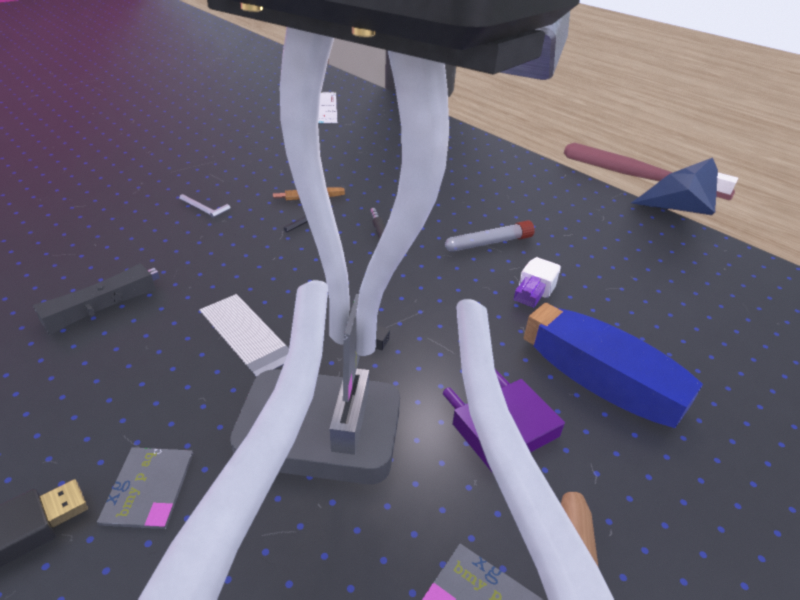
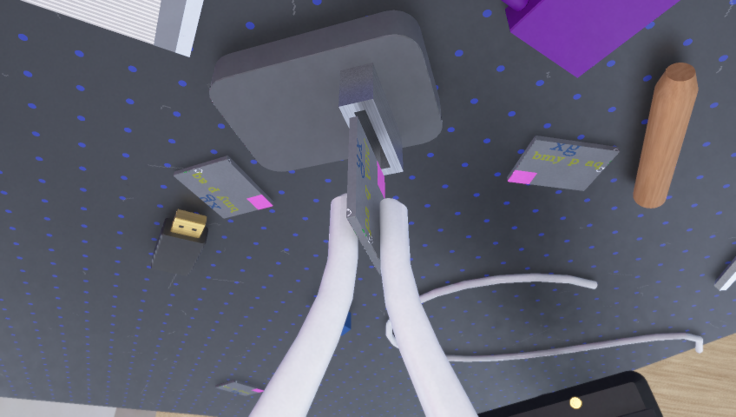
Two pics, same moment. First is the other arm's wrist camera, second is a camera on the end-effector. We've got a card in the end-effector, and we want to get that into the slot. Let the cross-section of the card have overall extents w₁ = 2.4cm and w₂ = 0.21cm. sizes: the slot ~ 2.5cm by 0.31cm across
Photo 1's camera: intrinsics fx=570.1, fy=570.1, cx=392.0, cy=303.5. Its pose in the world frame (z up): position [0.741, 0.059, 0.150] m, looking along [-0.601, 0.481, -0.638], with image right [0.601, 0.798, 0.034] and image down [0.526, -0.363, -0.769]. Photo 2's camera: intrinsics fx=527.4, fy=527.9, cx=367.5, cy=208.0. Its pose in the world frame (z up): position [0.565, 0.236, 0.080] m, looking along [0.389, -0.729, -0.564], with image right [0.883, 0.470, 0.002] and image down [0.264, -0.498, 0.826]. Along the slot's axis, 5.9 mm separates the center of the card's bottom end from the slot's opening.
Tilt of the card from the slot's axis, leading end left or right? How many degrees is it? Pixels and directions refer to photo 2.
right, 0.1°
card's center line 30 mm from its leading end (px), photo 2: [368, 240]
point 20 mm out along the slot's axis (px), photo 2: [374, 199]
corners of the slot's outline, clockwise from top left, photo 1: [352, 373], [360, 374], [348, 424], [339, 423]
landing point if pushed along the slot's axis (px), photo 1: [351, 389]
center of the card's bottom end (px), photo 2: [368, 148]
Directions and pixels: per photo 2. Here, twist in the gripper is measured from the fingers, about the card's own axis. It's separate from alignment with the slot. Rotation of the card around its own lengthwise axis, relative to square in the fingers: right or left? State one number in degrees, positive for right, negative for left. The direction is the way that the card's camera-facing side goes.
-28.8
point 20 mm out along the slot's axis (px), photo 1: [349, 361]
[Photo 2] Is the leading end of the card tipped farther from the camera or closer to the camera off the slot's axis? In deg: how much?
farther, 4.2°
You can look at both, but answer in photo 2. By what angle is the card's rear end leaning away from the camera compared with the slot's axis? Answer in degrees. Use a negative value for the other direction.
-4.2
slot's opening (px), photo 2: [373, 141]
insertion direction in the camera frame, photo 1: [-0.03, 0.77, 0.64]
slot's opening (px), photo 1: [350, 397]
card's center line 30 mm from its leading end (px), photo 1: [353, 317]
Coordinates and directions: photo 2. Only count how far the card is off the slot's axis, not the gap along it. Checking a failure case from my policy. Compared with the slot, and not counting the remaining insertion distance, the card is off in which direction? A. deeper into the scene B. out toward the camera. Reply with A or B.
B
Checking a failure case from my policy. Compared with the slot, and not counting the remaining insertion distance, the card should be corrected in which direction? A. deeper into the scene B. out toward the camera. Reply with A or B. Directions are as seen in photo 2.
A
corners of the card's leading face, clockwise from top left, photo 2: [349, 117], [357, 115], [384, 176], [377, 178]
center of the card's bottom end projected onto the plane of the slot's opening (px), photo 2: [368, 132]
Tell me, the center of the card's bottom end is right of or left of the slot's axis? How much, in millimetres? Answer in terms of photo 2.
left, 1.5 mm
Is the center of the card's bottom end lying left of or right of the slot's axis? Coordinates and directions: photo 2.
left
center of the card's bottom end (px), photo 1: [351, 379]
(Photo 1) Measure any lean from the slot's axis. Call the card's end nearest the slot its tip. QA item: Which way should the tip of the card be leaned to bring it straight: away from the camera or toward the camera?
The tip should be leaned 3.7° away from the camera.
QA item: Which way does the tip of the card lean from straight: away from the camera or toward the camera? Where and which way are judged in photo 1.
The tip leans 3.7° toward the camera.
